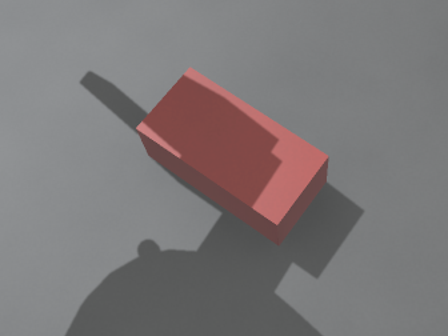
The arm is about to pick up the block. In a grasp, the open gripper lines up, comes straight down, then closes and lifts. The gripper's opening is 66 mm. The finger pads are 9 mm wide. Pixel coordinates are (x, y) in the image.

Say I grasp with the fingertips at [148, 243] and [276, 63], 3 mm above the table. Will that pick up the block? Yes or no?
Yes
